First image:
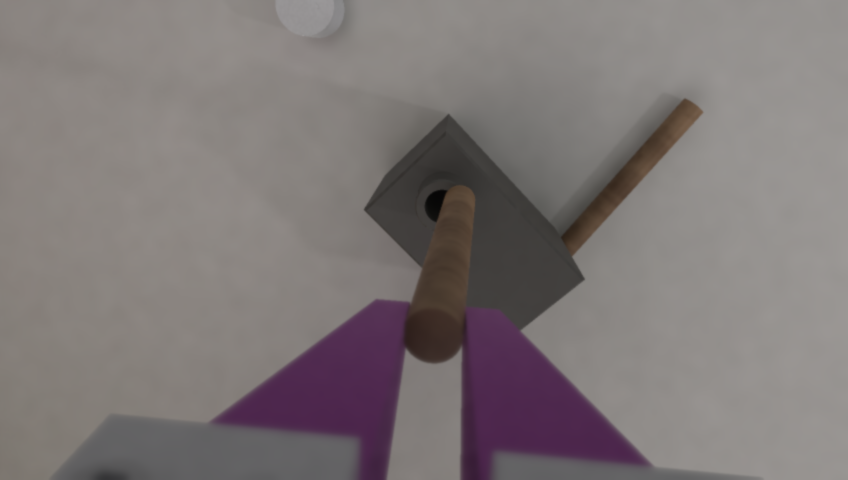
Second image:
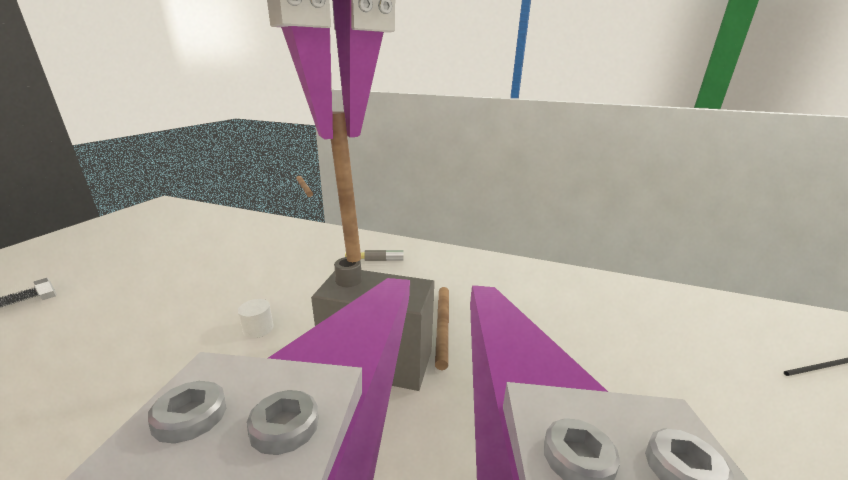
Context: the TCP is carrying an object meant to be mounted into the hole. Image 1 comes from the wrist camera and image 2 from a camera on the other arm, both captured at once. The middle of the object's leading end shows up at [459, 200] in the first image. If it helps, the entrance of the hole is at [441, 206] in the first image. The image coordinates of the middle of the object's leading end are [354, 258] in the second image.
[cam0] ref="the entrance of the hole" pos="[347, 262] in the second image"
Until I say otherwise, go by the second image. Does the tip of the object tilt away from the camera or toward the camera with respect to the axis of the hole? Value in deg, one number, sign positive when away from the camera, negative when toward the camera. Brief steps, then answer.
Tip at [354, 258]
50 mm back along its center line: [342, 166]
If it were straight, that would be at [348, 165]
The difference has a component of 0.3 px toward the camera
At about 0.54 px/mm, that's 0.3 / 0.54 = 0.6 mm
Its tail end leans asin(0.6 / 50) = 1° that way, so its tip points away from the camera
Final answer: 1

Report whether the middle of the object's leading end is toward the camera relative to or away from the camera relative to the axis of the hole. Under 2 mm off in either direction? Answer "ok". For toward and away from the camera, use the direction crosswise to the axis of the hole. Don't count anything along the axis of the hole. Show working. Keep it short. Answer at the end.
The second image: tip at [354, 258], hole at [347, 262]
The first image: tip at [459, 200], hole at [441, 206]
Let g be the gap along the axis, d the offset away from the second image's camera, and s the offset to the right in the second image
s ≈ 3.5 mm
In the second image it looks 1.9 mm out along the axis: 0.87 g + 0.48 d = 1.9
In the first image it looks -2.0 mm out along the axis: 0.25 g - 0.93 d + 0.27 s = -2.0
Solving: g = 0.4 mm, d = 3.3 mm
Final answer: Away

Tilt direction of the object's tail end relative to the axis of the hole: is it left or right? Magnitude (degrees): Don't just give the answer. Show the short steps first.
Tip at [354, 258]
50 mm back along its center line: [342, 166]
If it were straight, that would be at [348, 165]
The difference has a component of 5.4 px left
At about 2.16 px/mm, that's 5.4 / 2.16 = 2.5 mm
Its tail end leans asin(2.5 / 50) = 3° that way, so its tip points right
Final answer: Left, 3°
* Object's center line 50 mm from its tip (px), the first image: [445, 269]
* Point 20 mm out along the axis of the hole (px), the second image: [344, 227]
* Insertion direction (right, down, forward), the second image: [-0.02, 0.90, 0.44]
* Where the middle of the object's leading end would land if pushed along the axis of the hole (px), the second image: [354, 259]
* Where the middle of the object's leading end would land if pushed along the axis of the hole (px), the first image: [459, 199]
